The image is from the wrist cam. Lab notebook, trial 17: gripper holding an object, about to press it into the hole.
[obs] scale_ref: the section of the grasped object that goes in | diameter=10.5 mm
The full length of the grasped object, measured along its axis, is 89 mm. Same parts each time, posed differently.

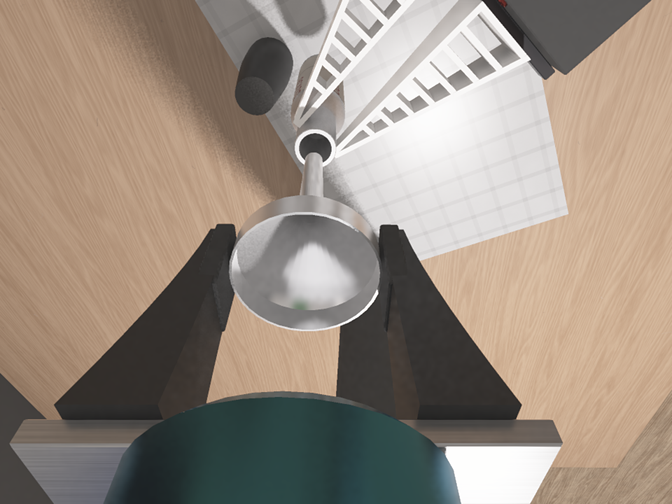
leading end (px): [313, 160]
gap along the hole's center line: 18 mm

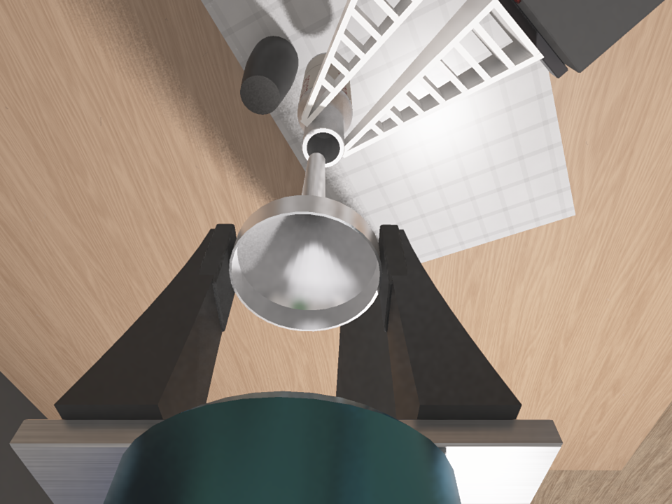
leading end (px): [316, 160]
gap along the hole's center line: 15 mm
